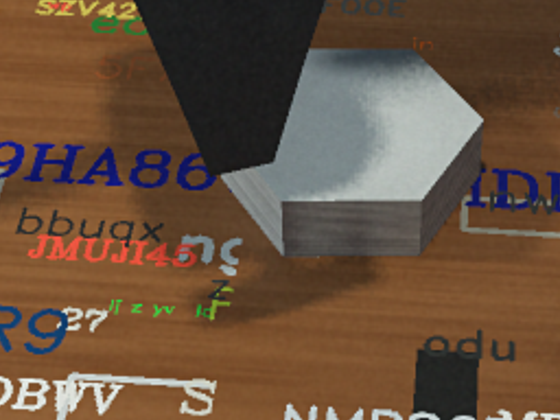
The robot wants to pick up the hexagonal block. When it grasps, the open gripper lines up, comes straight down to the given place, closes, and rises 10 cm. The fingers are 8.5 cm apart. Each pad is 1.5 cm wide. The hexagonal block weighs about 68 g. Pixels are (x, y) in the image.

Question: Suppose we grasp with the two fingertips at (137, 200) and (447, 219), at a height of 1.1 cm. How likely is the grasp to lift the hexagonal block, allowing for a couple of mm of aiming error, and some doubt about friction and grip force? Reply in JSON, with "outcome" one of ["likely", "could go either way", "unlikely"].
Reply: {"outcome": "could go either way"}
